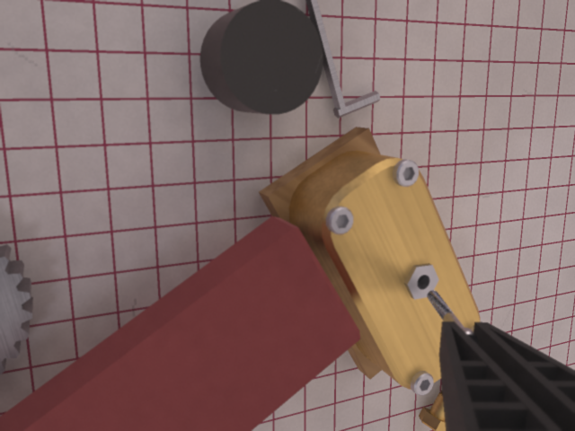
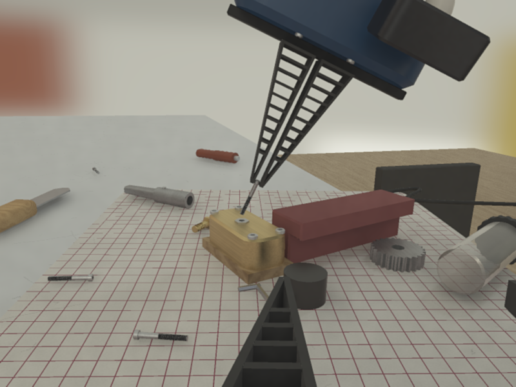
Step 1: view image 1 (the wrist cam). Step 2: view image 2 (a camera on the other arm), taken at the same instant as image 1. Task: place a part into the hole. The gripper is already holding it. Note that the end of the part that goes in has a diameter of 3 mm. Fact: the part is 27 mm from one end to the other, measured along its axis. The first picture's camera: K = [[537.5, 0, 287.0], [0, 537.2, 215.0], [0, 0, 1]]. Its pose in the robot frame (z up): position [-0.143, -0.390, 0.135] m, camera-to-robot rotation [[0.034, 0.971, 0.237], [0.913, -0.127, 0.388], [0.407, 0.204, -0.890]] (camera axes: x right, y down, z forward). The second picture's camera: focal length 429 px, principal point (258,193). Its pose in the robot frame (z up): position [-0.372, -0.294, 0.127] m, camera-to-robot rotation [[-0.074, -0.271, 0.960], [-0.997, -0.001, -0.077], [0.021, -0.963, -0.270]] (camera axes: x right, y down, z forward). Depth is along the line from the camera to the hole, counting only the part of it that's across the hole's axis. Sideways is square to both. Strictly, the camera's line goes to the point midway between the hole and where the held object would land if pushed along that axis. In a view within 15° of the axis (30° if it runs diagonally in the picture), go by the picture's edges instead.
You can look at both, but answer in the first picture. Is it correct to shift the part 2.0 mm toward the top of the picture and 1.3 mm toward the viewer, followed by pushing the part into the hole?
No. Swing the part's rear end 11° toward the top of the picture and 21° away from the viewer, pivoting on its leading end. Then make that move, and guide it straight in.

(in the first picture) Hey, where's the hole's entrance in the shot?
(423,282)

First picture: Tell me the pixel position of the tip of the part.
(432,295)

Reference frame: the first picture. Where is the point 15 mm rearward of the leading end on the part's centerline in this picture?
(450,319)

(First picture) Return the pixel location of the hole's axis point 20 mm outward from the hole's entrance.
(479,310)

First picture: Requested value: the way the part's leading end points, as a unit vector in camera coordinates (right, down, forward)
[0.00, -0.22, 0.97]

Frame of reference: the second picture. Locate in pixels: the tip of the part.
(241,214)

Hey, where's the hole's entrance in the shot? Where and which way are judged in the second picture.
(241,220)

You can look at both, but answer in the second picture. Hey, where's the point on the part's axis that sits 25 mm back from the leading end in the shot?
(256,182)

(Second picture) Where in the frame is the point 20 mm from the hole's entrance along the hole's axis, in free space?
(242,192)

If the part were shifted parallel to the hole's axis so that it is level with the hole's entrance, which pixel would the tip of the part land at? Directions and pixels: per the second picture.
(241,219)

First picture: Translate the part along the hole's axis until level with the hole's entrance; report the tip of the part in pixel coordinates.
(423,290)

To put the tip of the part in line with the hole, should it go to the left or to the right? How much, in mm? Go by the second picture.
right, 0.2 mm

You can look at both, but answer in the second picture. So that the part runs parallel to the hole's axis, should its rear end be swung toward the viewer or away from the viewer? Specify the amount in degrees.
0°

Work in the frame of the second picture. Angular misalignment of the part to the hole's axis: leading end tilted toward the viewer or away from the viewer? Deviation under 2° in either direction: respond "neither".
neither
